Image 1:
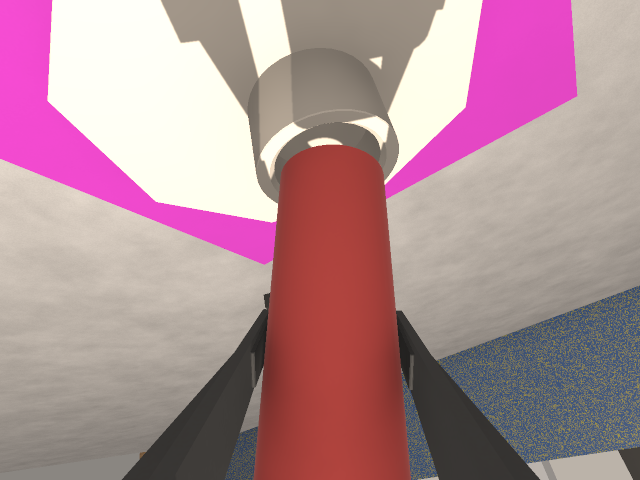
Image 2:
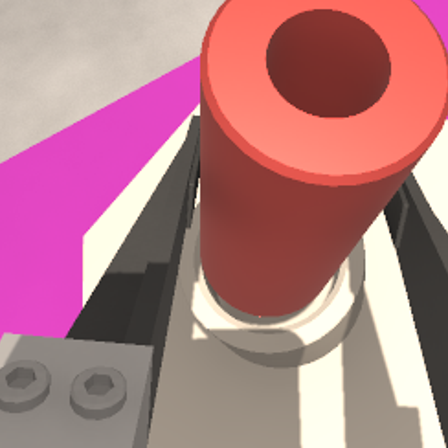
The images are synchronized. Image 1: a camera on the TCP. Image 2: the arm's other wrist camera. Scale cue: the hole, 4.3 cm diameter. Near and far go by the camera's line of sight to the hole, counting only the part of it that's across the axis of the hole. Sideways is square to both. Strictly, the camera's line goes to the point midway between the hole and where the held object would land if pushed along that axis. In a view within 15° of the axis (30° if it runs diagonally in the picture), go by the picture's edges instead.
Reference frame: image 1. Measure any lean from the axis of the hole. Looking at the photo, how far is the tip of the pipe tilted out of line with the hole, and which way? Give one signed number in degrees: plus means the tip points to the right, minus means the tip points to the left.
12°
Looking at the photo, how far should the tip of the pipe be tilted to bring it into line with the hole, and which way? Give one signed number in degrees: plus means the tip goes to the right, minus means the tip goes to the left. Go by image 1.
-12°
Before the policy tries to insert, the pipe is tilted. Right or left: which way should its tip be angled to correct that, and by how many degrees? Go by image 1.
Left, 12 degrees
